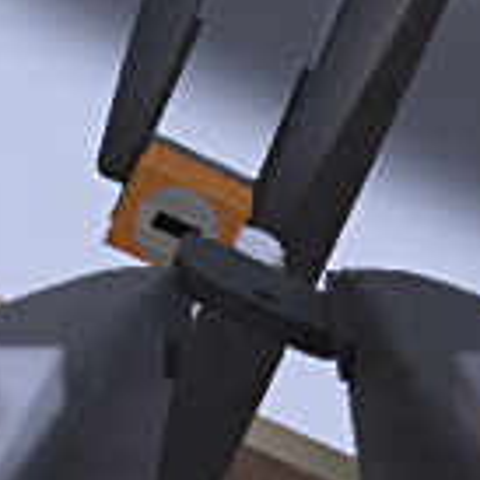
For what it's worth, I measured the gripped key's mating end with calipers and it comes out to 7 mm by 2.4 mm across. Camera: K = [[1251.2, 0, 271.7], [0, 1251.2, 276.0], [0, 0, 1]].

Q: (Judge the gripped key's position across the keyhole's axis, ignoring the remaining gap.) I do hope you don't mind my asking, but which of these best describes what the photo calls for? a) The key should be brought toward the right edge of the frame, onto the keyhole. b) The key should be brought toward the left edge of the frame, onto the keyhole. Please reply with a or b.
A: b
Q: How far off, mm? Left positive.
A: -13 mm
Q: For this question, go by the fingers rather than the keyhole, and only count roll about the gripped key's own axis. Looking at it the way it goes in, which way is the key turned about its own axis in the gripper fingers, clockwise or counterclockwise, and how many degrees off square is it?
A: 25° clockwise
